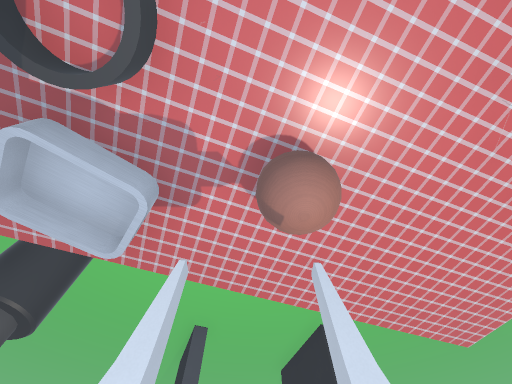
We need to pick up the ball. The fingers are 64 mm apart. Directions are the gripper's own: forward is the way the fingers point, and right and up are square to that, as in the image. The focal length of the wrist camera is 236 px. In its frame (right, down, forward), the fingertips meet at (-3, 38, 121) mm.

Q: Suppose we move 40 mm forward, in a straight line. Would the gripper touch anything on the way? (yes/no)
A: yes
